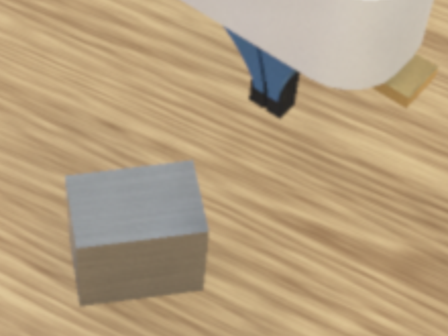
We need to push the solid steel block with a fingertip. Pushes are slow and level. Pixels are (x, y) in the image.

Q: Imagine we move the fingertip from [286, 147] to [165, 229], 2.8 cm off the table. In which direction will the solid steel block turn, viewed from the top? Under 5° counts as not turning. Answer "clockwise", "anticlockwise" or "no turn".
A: clockwise
